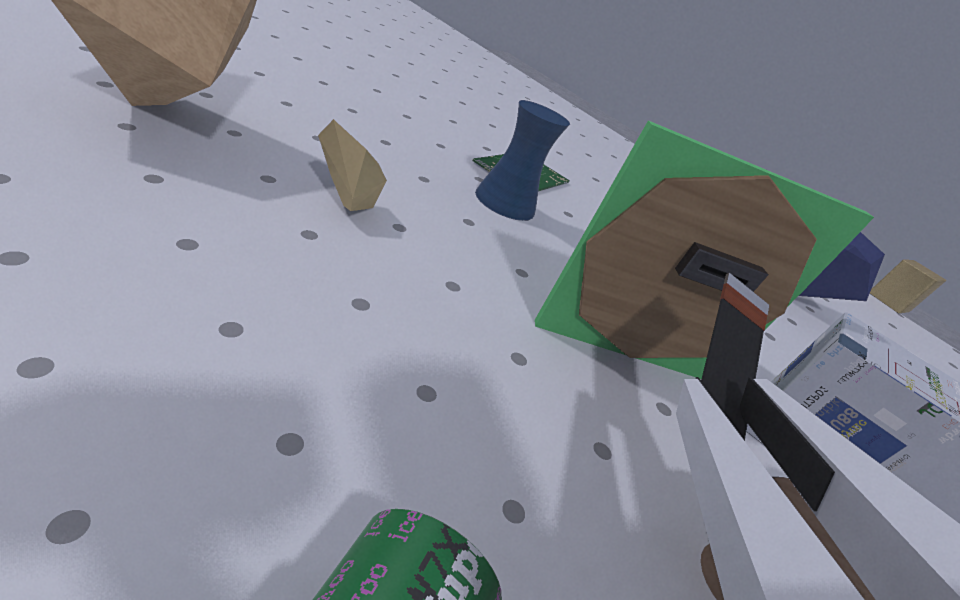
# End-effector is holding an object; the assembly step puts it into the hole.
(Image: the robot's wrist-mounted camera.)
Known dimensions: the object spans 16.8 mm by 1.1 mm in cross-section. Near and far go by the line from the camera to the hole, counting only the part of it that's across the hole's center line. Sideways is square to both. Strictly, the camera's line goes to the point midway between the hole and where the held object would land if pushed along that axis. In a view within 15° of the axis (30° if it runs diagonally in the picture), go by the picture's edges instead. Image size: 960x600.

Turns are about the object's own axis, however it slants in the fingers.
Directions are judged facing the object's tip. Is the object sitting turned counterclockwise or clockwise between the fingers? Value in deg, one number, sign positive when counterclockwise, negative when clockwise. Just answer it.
26.6
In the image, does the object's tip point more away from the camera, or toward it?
away
